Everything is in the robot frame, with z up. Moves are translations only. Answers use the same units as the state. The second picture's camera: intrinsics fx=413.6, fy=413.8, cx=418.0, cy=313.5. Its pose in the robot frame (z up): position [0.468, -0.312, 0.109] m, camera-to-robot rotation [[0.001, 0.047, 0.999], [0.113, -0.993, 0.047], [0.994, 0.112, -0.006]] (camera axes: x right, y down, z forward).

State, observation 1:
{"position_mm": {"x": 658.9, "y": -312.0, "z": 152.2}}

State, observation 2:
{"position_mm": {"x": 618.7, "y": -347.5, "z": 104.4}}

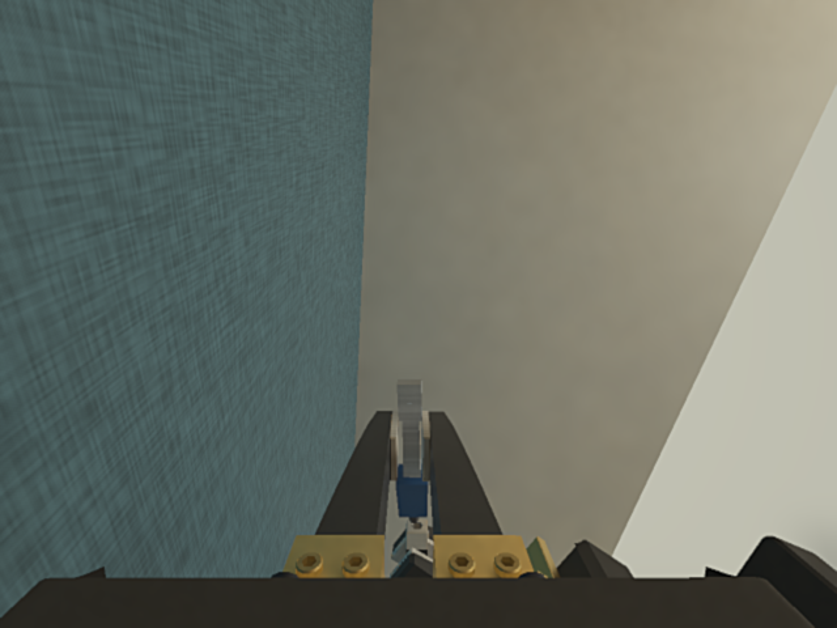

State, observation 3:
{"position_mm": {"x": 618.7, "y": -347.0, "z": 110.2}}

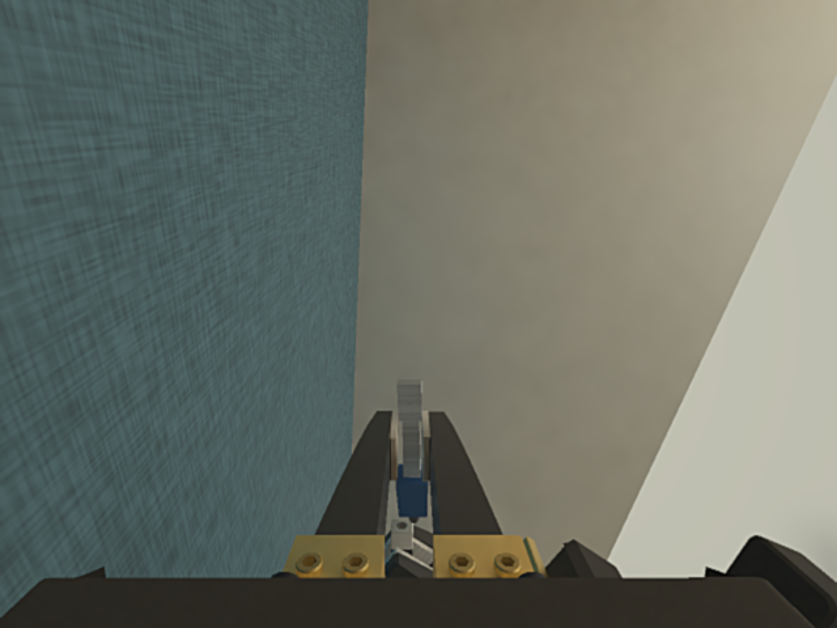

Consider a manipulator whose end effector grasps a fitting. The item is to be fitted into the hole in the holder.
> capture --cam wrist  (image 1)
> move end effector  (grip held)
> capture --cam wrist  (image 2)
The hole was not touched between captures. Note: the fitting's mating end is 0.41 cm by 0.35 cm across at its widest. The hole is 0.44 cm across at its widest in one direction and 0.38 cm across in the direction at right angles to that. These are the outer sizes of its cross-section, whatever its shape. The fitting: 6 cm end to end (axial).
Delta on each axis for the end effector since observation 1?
{"x": -40.2, "y": -35.0, "z": -42.0}
